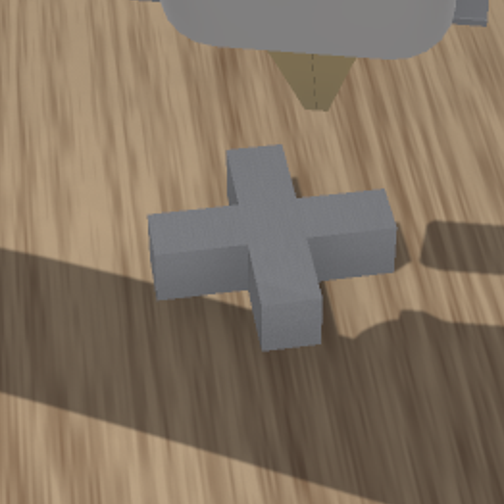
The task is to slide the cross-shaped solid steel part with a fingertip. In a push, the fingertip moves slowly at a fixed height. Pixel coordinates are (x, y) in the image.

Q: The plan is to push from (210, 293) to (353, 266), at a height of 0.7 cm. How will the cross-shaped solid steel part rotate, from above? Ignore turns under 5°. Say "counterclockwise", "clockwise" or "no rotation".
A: counterclockwise

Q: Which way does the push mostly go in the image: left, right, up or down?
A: right
